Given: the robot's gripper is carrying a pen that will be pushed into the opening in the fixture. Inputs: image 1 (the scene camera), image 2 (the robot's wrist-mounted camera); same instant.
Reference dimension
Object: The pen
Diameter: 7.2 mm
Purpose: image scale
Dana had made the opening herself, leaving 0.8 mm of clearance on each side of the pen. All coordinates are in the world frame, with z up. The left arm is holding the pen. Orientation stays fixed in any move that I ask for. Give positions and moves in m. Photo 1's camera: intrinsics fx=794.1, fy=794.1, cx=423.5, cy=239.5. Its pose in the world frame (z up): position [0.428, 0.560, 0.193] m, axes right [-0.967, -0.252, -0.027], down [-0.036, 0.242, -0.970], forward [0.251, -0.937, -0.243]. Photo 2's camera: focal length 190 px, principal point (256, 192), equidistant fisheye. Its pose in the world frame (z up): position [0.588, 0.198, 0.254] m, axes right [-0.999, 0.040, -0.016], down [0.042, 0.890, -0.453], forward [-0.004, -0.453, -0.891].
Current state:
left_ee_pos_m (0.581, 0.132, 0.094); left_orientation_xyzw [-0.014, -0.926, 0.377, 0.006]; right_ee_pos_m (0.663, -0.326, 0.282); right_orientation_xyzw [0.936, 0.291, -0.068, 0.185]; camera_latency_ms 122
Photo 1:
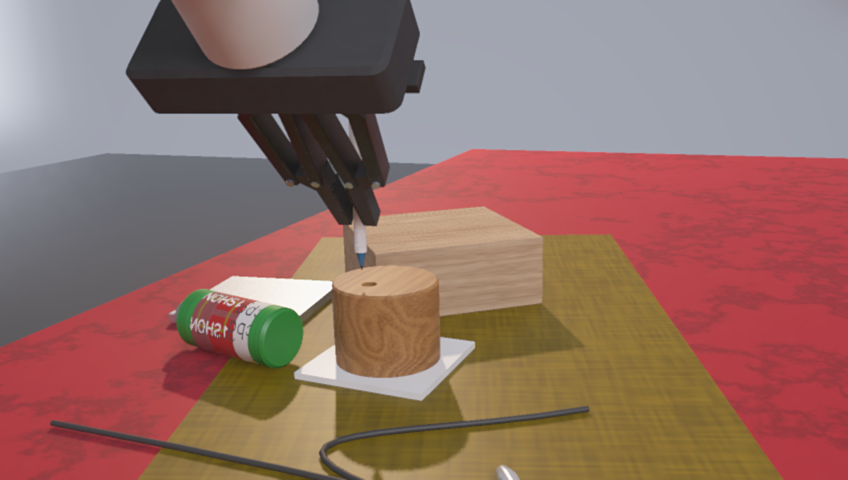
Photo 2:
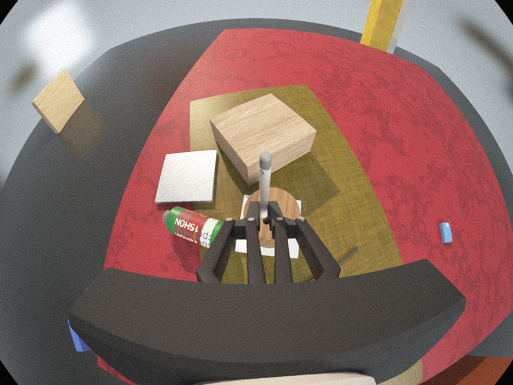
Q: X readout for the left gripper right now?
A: 0.581 m
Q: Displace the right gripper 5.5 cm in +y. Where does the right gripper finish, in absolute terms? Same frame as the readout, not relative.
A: (0.663, -0.271, 0.282)
